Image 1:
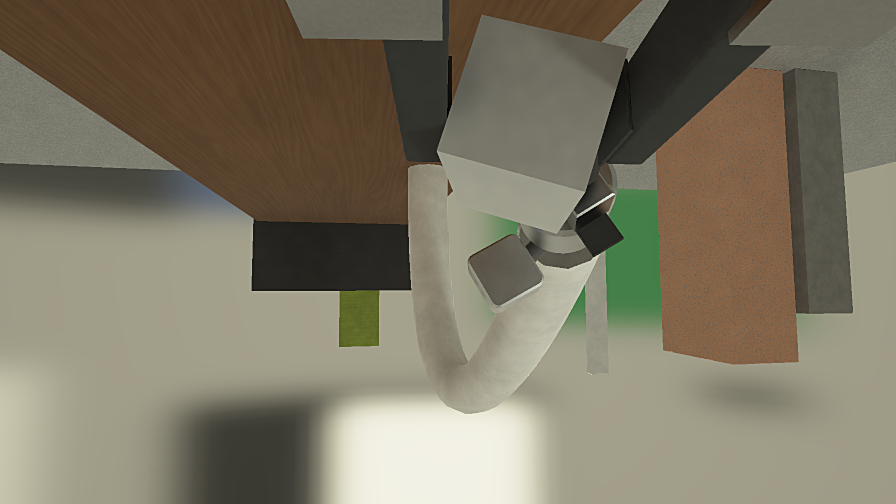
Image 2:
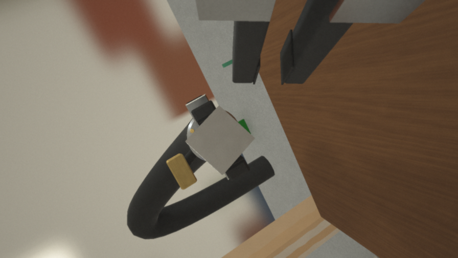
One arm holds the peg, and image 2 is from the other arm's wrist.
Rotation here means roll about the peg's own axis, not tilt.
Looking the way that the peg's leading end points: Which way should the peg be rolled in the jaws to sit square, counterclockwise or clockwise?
counterclockwise
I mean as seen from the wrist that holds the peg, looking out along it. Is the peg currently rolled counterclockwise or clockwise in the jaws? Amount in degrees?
17° clockwise
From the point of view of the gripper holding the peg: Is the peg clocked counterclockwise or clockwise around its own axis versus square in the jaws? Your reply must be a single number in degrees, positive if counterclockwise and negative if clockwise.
-17
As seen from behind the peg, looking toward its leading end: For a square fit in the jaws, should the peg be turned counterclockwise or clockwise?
counterclockwise
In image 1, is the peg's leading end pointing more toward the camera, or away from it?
away
